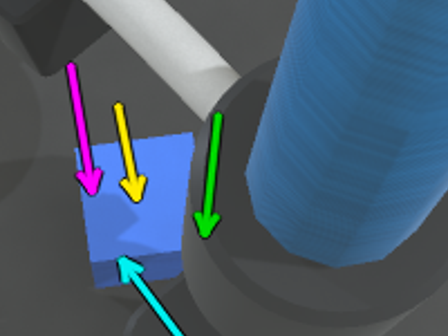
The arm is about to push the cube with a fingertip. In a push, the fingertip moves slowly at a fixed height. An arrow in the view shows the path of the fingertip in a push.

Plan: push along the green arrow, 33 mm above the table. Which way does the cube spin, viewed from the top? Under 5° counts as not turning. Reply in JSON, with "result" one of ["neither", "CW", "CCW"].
{"result": "CW"}

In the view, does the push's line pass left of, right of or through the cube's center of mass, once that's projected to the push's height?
Right of it

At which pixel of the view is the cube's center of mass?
(142, 213)

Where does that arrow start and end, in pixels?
From (218, 115) to (204, 233)
